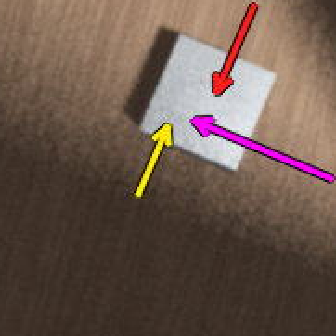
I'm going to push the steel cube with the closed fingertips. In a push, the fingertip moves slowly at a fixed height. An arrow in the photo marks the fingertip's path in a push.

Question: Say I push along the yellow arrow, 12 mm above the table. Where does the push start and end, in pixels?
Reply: From (138, 194) to (167, 126)

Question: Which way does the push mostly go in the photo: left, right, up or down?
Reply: up

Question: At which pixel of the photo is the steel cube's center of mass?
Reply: (208, 109)

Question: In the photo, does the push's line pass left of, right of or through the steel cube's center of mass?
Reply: Left of it

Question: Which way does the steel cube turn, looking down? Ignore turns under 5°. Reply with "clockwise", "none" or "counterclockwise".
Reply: clockwise
